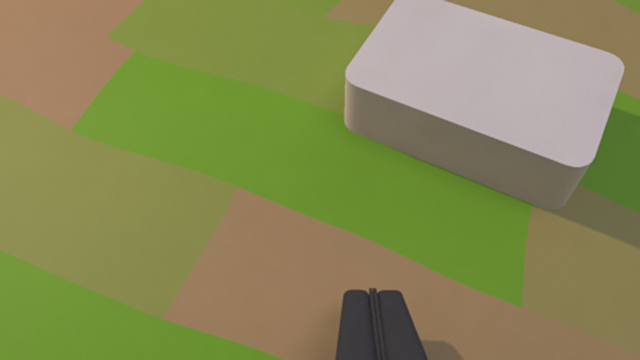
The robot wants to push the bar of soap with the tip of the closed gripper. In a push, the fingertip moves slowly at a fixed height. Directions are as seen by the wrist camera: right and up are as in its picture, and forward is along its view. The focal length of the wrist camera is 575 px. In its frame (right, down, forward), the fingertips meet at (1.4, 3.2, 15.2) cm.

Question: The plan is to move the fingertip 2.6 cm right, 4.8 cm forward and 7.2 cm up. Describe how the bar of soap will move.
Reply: It slides, and turns clockwise by about 35° (seen from above).

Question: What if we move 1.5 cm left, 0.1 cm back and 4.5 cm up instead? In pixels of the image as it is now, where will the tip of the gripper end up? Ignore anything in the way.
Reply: (315, 131)
